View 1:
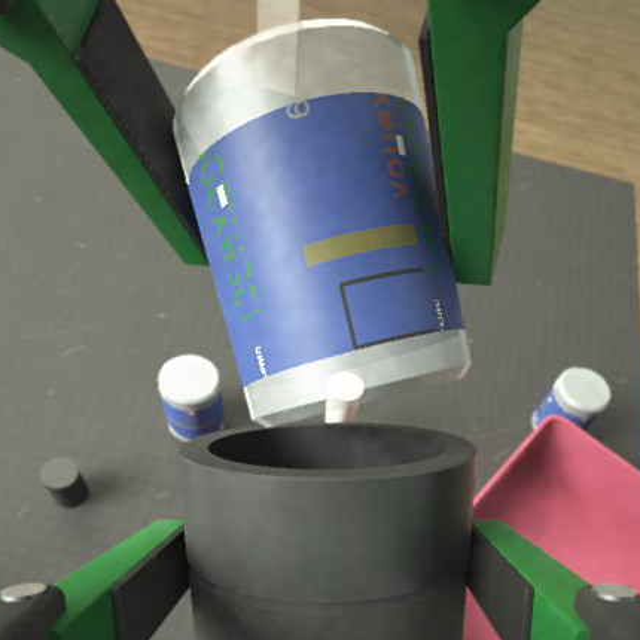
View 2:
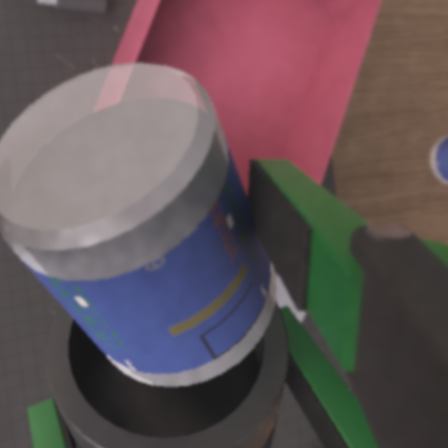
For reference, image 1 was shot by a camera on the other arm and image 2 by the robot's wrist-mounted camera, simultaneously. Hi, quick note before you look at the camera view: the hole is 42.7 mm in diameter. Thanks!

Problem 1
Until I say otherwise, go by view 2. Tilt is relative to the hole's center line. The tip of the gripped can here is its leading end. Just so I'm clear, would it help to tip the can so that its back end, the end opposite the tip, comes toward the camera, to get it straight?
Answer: Yes
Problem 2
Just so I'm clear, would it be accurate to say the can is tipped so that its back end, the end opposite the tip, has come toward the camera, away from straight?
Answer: No
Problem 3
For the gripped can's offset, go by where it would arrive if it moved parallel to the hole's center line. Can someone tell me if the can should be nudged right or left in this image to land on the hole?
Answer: It should be nudged left.
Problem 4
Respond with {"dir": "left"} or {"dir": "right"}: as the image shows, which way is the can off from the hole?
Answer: {"dir": "right"}
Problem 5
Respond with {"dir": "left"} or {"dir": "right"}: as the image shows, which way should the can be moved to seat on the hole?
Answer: {"dir": "left"}
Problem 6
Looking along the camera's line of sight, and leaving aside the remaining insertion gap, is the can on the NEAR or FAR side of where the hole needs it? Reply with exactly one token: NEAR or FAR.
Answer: FAR
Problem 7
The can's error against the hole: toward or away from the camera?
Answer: Away
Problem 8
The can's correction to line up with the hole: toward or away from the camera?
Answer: Toward
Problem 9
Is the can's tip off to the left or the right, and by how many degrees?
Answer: The right, 15°
